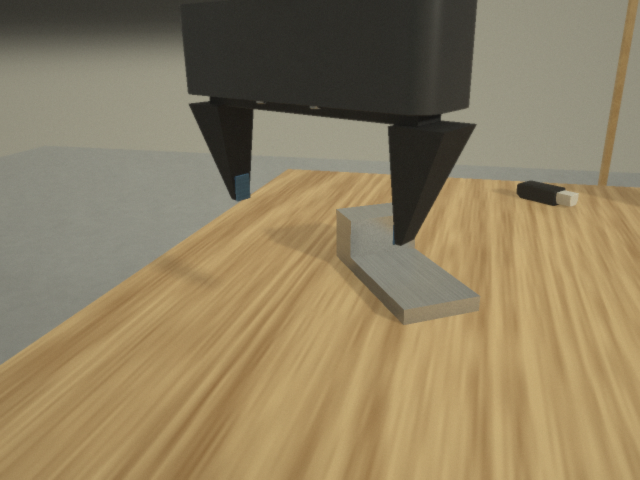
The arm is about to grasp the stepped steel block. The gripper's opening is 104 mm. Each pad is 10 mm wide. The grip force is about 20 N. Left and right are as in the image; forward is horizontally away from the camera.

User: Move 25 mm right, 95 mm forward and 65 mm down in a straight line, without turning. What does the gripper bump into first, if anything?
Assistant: The stepped steel block
